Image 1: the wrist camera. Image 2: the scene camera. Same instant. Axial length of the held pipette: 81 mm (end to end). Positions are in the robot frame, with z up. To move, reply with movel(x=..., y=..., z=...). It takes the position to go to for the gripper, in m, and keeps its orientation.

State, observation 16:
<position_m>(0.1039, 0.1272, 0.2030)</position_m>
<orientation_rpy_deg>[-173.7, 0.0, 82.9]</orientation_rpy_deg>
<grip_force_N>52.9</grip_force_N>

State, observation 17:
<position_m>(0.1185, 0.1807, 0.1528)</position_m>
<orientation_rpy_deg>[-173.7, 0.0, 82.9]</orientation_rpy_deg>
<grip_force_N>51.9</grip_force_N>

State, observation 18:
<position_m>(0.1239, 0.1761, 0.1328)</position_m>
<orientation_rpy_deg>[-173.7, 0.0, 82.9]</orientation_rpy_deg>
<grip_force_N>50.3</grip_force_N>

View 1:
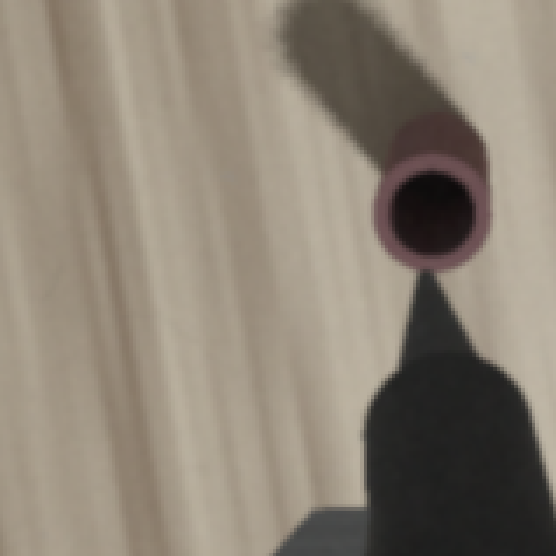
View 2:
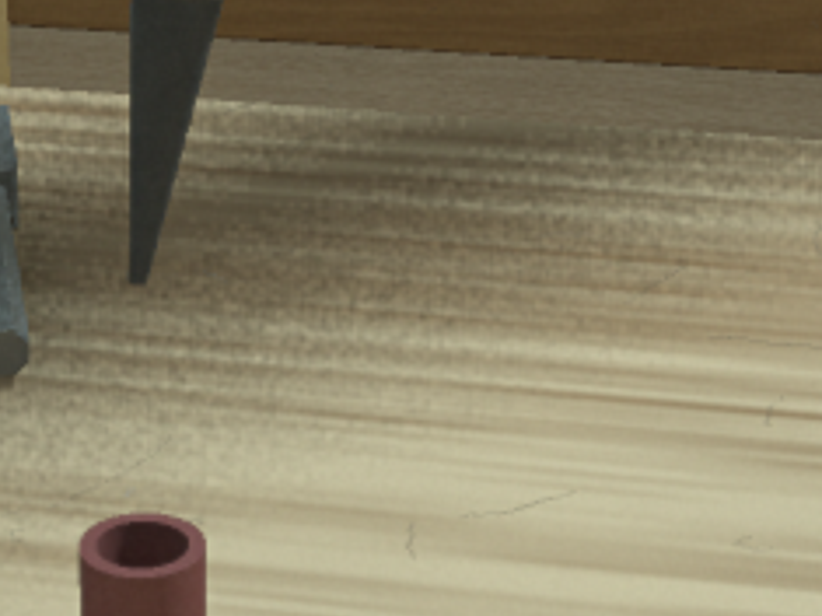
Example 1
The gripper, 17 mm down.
movel(x=0.1239, y=0.1761, z=0.1158)
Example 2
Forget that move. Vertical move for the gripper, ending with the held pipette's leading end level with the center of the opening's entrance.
movel(x=0.1239, y=0.1761, z=0.1001)
